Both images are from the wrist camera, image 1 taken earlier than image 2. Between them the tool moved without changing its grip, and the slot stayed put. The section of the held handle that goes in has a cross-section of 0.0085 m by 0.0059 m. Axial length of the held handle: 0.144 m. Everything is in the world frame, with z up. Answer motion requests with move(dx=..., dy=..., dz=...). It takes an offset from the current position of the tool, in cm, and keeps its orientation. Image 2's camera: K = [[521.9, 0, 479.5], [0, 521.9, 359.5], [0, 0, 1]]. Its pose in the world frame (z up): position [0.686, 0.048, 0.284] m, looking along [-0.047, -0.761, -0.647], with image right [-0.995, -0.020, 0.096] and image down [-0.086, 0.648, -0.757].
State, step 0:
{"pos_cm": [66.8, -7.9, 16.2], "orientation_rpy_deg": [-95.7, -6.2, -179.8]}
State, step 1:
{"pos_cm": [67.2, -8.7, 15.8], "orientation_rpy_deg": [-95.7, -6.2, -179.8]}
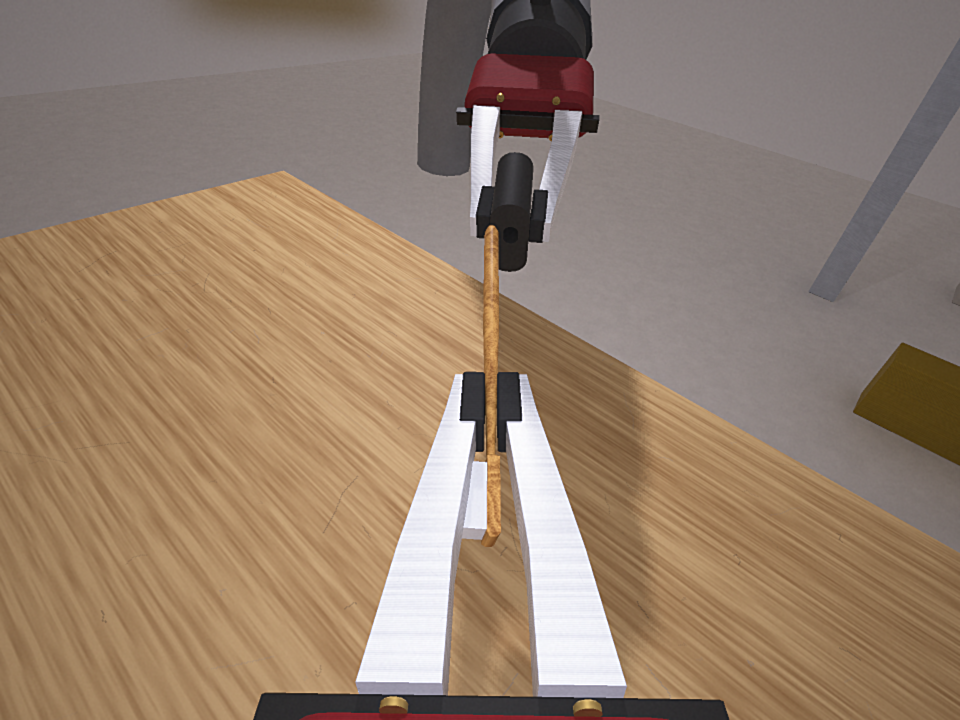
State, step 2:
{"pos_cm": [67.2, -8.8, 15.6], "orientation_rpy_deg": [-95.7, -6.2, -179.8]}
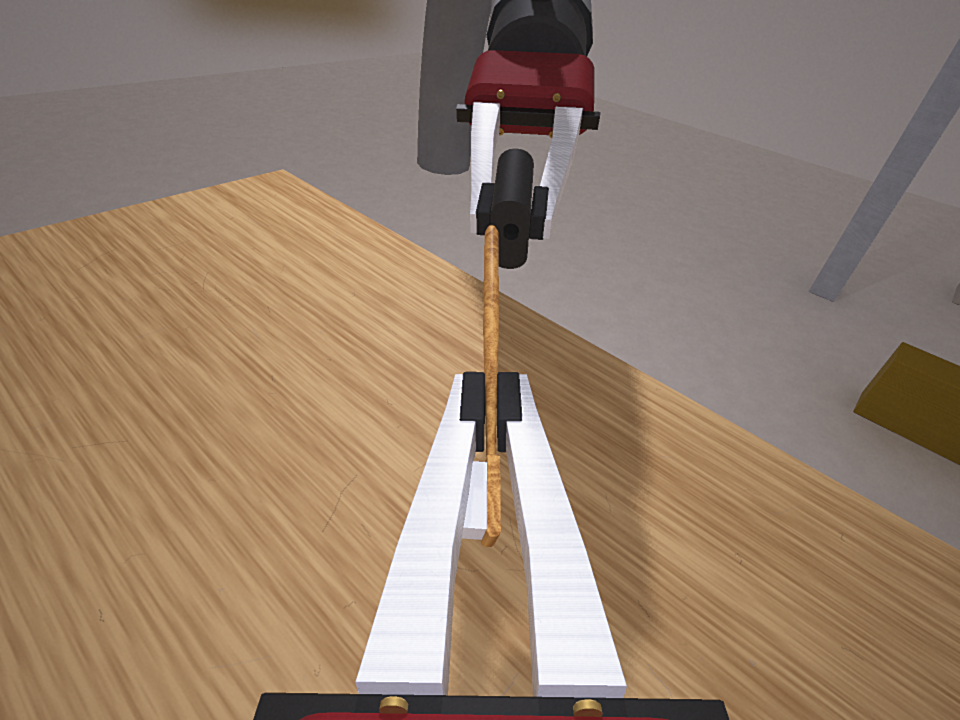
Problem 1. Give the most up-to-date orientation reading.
[-95.7, -6.2, -179.8]
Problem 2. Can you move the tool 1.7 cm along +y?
move(dx=0.0, dy=1.7, dz=0.0)
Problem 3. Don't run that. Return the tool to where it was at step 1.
move(dx=0.0, dy=0.1, dz=0.2)
